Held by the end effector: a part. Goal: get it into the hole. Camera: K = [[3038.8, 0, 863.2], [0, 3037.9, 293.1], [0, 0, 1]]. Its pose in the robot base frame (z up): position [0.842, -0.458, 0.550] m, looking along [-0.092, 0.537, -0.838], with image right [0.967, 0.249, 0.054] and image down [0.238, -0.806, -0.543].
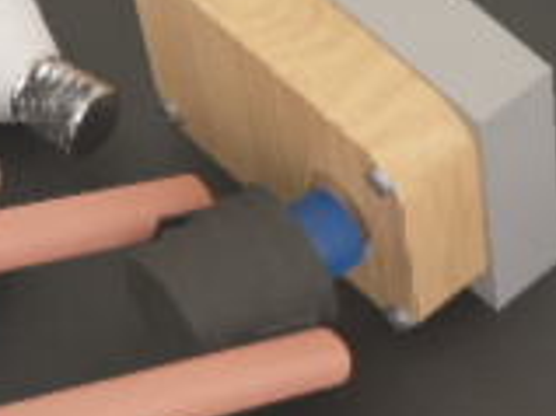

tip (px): x=340, y=224
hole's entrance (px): x=339, y=206
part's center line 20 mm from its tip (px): x=258, y=273
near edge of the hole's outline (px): x=350, y=197
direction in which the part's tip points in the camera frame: [0.76, -0.50, 0.43]
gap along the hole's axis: 0.0017 m
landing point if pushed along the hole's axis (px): x=346, y=219
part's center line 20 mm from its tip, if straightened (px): x=264, y=282

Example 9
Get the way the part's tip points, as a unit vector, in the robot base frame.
[0.57, 0.82, -0.05]

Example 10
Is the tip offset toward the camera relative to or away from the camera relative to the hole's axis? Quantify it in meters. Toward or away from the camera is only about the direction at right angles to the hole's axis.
away, 0.0018 m

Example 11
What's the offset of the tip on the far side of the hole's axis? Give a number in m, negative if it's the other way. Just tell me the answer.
+0.0018

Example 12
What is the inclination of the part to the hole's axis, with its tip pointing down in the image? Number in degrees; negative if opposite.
+6.6

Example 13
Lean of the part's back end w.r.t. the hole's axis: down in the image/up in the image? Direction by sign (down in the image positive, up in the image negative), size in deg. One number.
-6.6

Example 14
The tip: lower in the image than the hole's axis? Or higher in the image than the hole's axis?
lower

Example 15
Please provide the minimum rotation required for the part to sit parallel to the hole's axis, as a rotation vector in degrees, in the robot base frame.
[2, -1, 6]
